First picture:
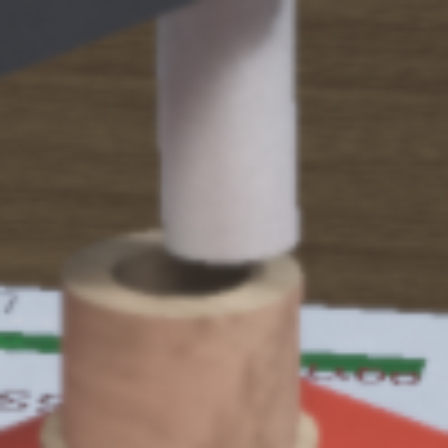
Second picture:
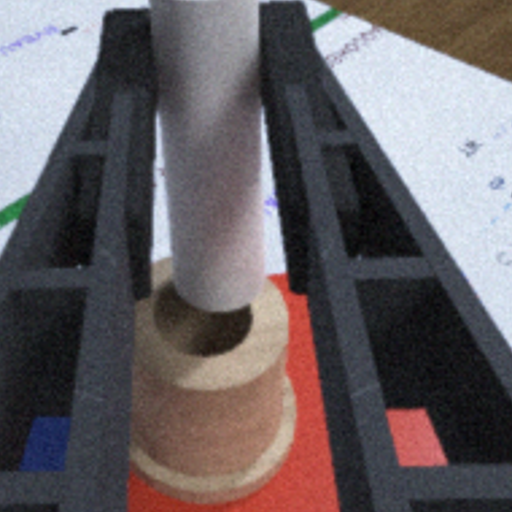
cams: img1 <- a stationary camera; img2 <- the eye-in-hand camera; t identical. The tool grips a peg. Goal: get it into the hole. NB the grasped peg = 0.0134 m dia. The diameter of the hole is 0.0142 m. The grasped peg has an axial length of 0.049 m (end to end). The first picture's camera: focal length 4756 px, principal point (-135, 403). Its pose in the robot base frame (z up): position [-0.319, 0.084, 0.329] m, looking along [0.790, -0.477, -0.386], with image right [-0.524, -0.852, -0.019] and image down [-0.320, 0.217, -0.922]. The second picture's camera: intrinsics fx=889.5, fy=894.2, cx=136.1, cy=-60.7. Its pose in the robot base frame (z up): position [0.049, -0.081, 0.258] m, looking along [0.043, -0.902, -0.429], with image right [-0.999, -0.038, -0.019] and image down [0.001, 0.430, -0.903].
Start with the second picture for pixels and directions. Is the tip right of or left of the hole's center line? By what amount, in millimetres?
Right, 2 mm
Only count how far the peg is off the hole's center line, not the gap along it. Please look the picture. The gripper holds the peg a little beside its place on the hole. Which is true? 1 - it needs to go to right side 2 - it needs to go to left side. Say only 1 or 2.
2
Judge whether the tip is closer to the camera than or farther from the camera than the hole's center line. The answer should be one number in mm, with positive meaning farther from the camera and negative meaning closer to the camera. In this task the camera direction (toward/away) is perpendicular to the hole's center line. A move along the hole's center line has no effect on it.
4
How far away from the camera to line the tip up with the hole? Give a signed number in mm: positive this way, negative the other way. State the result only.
-4
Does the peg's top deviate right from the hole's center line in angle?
No
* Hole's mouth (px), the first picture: (180, 272)
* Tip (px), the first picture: (230, 240)
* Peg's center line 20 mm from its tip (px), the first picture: (225, 47)
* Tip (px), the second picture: (218, 274)
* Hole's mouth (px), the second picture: (202, 314)
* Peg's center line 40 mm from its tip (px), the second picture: (205, 36)
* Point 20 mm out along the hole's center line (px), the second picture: (204, 204)
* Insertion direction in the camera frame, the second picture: [0.02, 0.90, 0.43]
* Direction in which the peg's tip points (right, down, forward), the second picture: [0.08, 0.90, 0.43]
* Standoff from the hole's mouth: 3 mm
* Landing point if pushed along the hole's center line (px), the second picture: (218, 290)
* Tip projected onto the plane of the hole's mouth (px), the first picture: (229, 271)
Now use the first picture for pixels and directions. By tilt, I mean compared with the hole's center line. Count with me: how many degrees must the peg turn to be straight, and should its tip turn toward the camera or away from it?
3 degrees, away from the camera.
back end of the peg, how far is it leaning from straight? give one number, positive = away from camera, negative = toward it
+3°
